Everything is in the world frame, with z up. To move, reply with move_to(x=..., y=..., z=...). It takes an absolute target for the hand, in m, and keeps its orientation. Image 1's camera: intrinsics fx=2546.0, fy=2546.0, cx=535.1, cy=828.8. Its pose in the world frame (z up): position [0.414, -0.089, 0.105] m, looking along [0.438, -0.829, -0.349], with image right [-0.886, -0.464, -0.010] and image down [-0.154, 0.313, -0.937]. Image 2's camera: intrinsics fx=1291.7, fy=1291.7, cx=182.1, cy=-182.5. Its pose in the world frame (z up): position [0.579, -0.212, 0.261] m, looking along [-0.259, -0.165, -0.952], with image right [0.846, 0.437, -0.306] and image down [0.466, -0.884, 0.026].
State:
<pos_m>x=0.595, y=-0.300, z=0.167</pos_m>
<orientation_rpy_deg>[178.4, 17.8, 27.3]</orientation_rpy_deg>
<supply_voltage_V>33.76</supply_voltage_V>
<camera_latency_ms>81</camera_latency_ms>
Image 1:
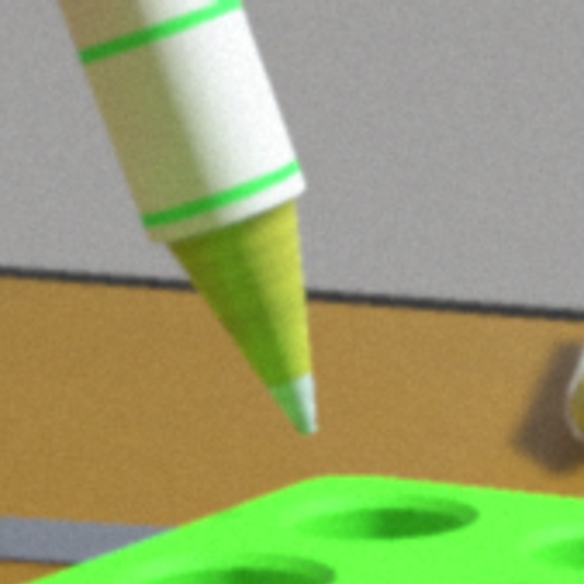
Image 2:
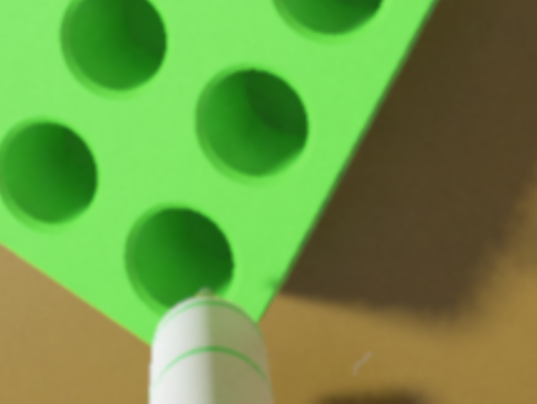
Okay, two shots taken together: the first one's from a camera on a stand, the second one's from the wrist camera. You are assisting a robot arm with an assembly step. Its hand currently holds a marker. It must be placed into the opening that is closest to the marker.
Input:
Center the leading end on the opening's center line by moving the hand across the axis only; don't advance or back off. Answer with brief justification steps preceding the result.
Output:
Now at x=0.595, y=-0.300, z=0.167
Move by x=-0.007, y=-0.002, z=0.000
x: 0.595 - 0.007 = 0.588
y: -0.300 - 0.002 = -0.302
z: 0.167 + 0.000 = 0.167
Final answer: move_to(x=0.588, y=-0.302, z=0.167)
